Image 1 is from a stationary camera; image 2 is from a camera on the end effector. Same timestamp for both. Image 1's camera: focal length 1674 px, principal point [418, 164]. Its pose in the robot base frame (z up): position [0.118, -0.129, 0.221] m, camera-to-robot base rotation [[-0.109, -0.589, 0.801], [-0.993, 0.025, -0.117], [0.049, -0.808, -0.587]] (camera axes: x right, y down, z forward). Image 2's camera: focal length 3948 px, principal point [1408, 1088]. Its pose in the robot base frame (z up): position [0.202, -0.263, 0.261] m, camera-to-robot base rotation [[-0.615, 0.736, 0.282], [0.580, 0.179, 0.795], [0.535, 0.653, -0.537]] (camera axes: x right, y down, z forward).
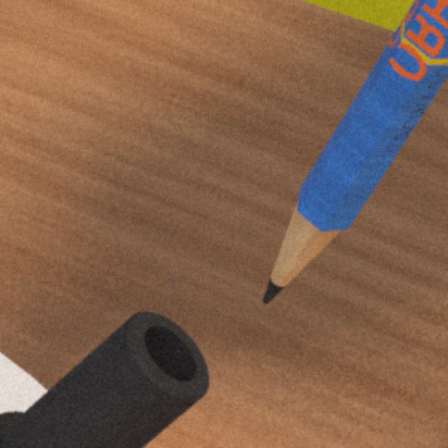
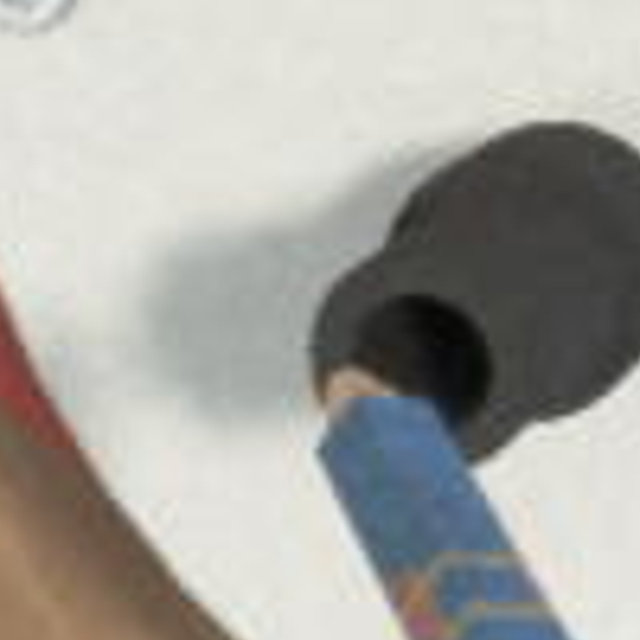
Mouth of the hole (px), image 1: [170, 353]
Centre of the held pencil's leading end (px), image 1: [265, 301]
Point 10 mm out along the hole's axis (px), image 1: [225, 306]
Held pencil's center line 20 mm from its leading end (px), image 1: [333, 193]
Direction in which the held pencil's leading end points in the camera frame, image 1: [-0.44, 0.65, 0.62]
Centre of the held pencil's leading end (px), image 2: [337, 368]
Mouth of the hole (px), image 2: [421, 365]
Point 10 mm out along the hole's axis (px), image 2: [379, 398]
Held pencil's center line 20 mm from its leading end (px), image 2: [394, 472]
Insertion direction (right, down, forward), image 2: [0.00, -0.36, 0.93]
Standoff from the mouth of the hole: 14.5 mm
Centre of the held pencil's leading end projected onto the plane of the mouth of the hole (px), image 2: [401, 320]
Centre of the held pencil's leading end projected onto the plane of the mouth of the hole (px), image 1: [184, 370]
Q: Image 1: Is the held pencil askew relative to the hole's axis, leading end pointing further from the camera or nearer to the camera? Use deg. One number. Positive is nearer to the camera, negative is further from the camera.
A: -19
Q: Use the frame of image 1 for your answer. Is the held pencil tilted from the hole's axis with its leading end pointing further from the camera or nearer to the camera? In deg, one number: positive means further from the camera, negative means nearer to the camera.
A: 19
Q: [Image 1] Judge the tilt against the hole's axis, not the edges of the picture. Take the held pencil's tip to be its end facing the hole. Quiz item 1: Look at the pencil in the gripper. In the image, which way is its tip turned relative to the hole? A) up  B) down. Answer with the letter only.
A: B
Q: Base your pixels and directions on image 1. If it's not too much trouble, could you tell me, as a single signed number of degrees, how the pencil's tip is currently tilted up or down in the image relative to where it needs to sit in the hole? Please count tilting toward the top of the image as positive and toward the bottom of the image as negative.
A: -12°
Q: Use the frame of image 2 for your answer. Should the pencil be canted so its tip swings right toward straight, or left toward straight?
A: Right
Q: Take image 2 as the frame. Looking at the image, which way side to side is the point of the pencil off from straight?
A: Left
